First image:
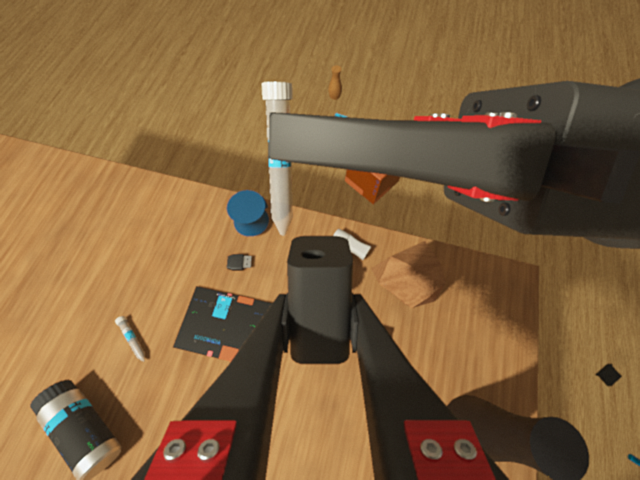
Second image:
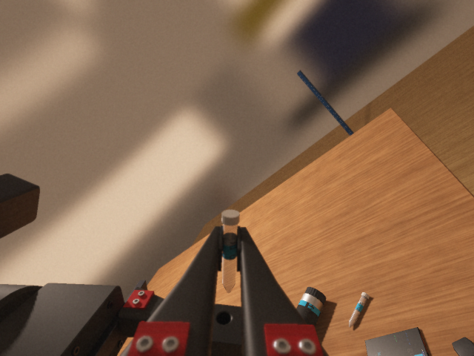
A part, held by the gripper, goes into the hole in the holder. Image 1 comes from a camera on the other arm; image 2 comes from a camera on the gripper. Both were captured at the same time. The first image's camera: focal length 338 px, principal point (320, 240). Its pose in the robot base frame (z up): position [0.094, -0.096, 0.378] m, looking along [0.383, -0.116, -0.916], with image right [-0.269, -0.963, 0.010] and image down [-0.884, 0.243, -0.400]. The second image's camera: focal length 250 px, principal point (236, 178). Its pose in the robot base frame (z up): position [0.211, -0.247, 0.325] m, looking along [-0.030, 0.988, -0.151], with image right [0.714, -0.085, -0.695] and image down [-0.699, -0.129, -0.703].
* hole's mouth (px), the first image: (312, 254)
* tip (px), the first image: (283, 234)
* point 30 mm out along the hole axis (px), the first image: (312, 181)
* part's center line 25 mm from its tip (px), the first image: (280, 172)
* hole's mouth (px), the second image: (223, 317)
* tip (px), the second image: (228, 292)
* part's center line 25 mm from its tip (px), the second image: (229, 258)
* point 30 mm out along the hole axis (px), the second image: (224, 276)
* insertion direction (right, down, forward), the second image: [-0.03, 0.95, 0.31]
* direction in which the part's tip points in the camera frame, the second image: [-0.03, 0.95, 0.31]
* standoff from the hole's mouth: 8.3 mm
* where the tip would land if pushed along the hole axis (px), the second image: (228, 302)
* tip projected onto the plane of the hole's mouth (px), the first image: (283, 253)

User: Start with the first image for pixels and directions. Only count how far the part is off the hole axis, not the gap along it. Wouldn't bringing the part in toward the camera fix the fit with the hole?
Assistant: Yes
